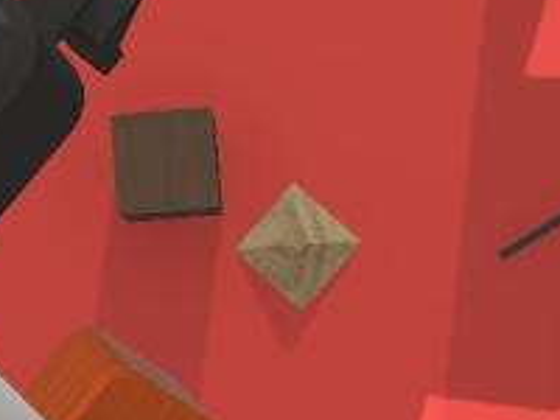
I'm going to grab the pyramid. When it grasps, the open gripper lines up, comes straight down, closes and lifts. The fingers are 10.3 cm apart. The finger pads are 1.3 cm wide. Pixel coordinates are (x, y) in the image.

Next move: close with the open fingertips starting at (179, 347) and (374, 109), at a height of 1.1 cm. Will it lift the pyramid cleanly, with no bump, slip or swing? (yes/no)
no
